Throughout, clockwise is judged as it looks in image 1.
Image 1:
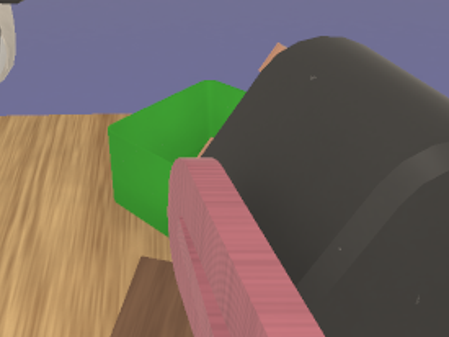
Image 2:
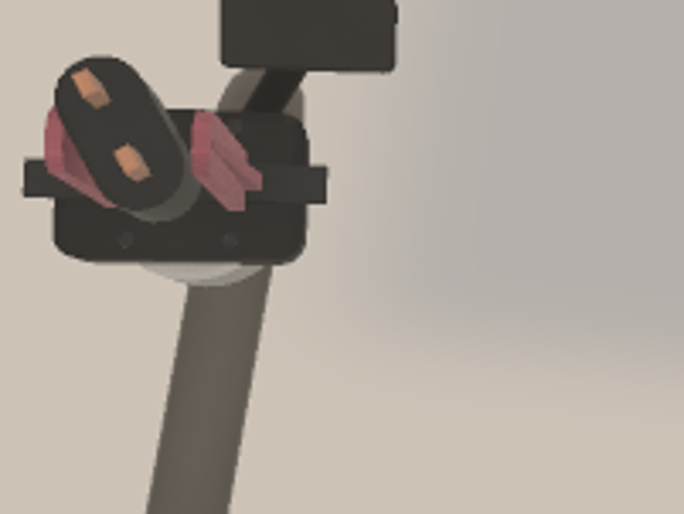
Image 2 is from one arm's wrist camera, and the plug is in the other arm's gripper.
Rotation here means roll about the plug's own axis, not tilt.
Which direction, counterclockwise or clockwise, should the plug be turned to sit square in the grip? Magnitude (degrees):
29.8° counterclockwise
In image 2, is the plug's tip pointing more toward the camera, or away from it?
toward
